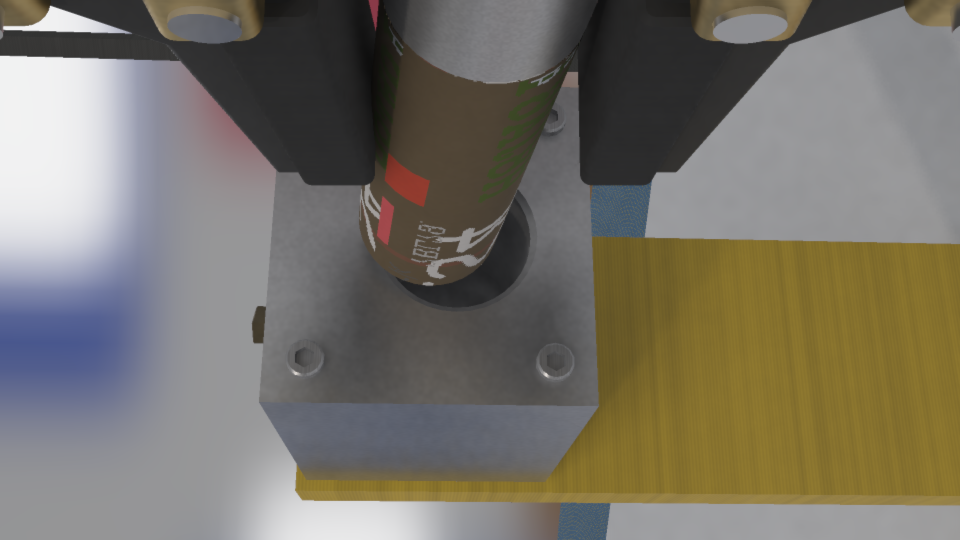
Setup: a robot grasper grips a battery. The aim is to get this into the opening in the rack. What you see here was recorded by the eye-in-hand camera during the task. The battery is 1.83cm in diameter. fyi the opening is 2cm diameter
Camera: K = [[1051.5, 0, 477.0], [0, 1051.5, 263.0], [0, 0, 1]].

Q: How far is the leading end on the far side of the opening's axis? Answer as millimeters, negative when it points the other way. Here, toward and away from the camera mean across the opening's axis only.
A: 0.5
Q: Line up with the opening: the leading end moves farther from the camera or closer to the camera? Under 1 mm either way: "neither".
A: neither
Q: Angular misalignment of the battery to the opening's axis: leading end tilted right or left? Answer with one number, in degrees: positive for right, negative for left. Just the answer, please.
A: -5
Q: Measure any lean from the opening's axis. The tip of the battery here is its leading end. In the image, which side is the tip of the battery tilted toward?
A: Left
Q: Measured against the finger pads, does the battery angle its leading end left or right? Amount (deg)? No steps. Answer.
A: Left, 8°
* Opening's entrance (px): x=456, y=234
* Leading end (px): x=428, y=220
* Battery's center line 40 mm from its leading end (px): x=468, y=61
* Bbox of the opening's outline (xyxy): [382, 167, 530, 304]
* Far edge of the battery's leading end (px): x=432, y=158
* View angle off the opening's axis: 22°
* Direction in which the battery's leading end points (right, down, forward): [-0.14, 0.35, 0.93]
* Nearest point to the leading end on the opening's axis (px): x=457, y=226
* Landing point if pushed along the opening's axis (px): x=428, y=229
